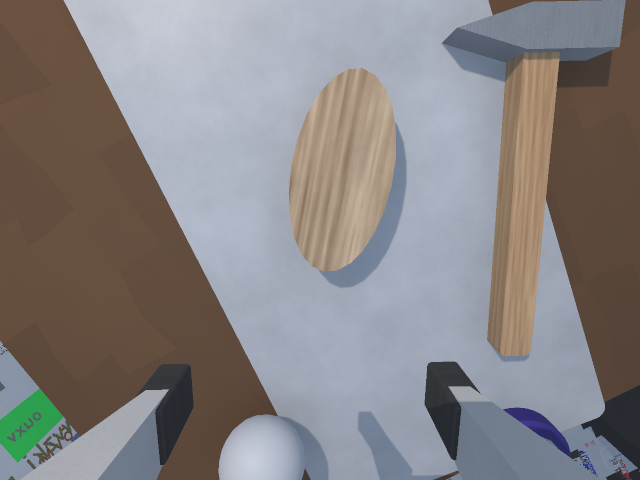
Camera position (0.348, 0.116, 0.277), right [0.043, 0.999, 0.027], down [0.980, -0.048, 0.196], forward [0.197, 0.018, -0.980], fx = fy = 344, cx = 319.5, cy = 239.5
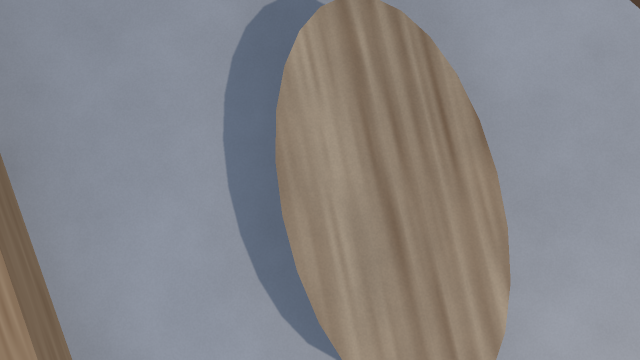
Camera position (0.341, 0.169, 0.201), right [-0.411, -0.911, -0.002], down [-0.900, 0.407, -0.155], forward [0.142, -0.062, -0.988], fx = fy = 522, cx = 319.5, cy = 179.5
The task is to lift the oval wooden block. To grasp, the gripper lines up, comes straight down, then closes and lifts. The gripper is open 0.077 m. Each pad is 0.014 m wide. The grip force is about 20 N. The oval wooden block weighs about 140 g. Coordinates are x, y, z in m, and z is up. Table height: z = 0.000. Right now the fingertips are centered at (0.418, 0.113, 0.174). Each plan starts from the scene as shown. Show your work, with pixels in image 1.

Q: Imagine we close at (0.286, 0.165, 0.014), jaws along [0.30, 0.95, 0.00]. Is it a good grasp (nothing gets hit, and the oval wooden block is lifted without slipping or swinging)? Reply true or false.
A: Open fingertips: (322, 63) and (424, 94)
Their height above the table: 0.014 m
Way in: clear.
The fingers overlap it by 0.016 m from their tips.
They only catch its edge, so the first finger pushes it aside.
Answer: false

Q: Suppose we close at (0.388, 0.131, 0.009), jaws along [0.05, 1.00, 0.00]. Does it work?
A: Open fingertips: (282, 222) and (380, 222)
Their height above the table: 0.009 m
Way in: clear.
The fingers overlap it by 0.021 m from their tips.
Width at the pads: 0.065 m
Once gripped, the pads press on it about 15° from head-on.
Weight: about 140 g
Center of mass: (340, 175), 0.037 m horizontally from the middle of where it's gripped
The pads can hold that.
Answer: Yes.

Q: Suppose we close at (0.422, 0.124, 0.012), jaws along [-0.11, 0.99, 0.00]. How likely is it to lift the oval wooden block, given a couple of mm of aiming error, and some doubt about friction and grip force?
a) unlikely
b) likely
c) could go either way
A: Open fingertips: (277, 272) and (372, 256)
Their height above the table: 0.012 m
Way in: clear.
The fingers overlap it by 0.018 m from their tips.
They only catch its edge, so the first finger pushes it aside.
Answer: a
